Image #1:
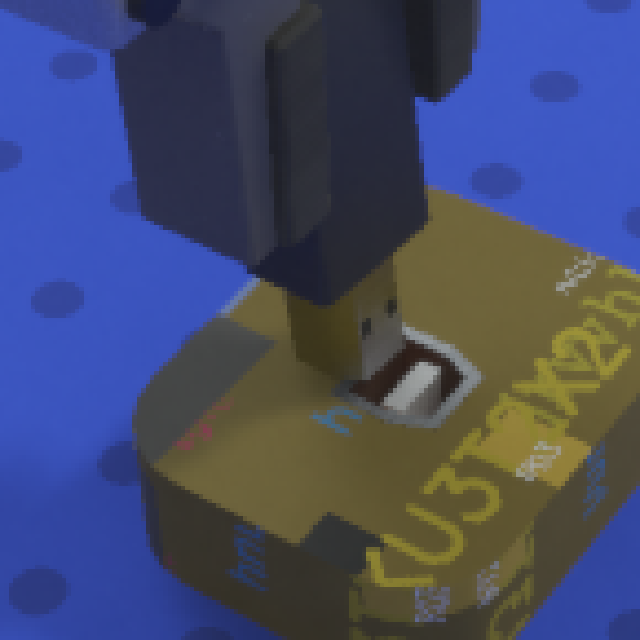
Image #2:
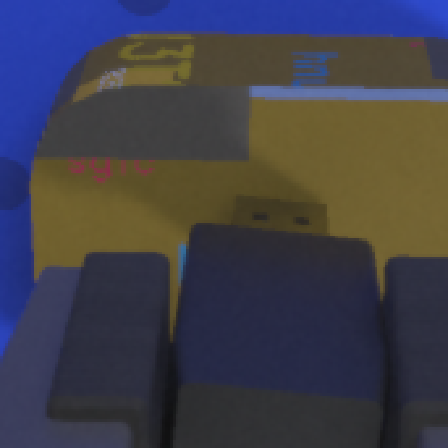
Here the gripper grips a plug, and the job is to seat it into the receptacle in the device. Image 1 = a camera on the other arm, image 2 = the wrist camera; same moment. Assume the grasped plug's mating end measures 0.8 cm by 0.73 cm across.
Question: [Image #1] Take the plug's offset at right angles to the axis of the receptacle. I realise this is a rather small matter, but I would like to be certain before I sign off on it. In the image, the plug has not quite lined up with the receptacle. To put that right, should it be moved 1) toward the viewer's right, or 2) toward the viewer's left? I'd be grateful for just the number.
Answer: 1

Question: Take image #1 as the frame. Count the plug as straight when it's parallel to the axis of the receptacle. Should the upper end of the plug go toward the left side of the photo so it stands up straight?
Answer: No

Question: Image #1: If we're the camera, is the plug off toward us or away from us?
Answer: away from us

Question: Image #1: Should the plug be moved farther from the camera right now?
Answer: No

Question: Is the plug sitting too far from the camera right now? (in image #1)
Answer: Yes

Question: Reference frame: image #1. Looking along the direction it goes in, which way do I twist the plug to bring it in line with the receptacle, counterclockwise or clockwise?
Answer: Twist it 6° counterclockwise.

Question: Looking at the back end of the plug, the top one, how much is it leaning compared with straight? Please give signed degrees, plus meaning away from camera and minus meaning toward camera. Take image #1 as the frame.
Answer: +4°

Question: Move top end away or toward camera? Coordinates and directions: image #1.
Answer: toward

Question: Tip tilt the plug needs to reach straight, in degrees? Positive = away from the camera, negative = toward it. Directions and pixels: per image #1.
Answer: +4°
